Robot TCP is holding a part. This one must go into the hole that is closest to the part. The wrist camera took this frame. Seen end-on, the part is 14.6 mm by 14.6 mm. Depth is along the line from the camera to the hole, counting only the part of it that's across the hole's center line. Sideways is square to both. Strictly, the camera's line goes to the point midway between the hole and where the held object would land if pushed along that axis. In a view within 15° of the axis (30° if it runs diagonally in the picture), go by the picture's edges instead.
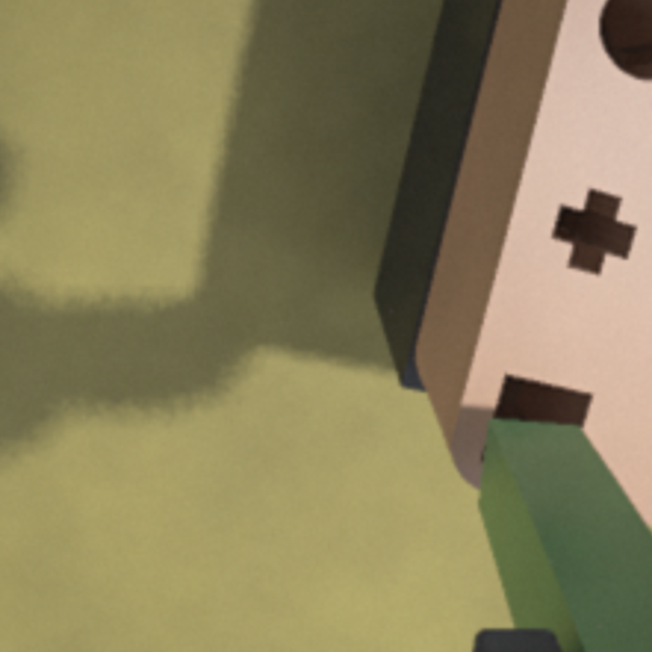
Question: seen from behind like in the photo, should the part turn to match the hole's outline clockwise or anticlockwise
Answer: clockwise

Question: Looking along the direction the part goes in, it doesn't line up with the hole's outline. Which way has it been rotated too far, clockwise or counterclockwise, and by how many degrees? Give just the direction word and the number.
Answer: counterclockwise 9

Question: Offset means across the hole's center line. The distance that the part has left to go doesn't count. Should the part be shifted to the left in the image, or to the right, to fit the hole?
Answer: It should be shifted to the right.

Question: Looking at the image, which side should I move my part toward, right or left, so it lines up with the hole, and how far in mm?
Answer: Right, 4.4 mm

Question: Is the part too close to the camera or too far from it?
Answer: Too far

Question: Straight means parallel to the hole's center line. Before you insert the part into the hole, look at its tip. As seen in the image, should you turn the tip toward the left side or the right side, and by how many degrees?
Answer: The left side, 2 degrees

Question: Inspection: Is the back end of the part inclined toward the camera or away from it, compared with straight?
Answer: The back end is inclined 2° toward the camera.
